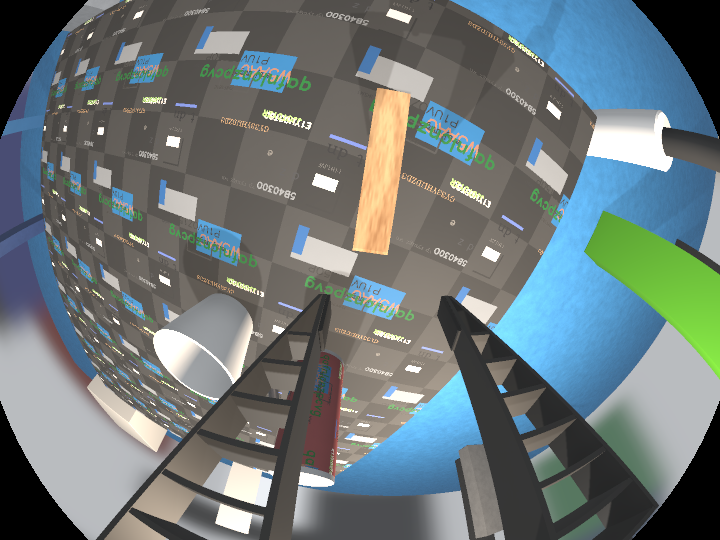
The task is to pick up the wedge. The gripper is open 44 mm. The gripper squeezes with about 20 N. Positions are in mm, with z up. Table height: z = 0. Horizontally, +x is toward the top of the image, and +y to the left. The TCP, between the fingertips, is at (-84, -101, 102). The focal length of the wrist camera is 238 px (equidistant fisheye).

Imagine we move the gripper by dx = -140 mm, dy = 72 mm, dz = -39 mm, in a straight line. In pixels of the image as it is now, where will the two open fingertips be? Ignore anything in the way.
(272, 399) and (317, 405)

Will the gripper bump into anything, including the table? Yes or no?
Yes

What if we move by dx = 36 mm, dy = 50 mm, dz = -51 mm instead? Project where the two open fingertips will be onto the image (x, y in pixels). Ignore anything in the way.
(255, 198) and (329, 195)

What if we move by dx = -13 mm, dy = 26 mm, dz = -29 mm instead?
(292, 292) and (373, 295)

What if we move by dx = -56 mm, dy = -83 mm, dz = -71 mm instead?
(449, 311) and (495, 310)

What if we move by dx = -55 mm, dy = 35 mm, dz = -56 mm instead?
(298, 321) and (357, 324)

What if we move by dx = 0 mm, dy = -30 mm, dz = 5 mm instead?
(408, 312) and (505, 309)

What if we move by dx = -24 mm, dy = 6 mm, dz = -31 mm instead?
(329, 307) and (407, 308)

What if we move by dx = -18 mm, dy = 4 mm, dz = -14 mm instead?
(329, 318) and (418, 319)

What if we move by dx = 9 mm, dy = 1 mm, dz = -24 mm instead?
(334, 260) and (426, 262)
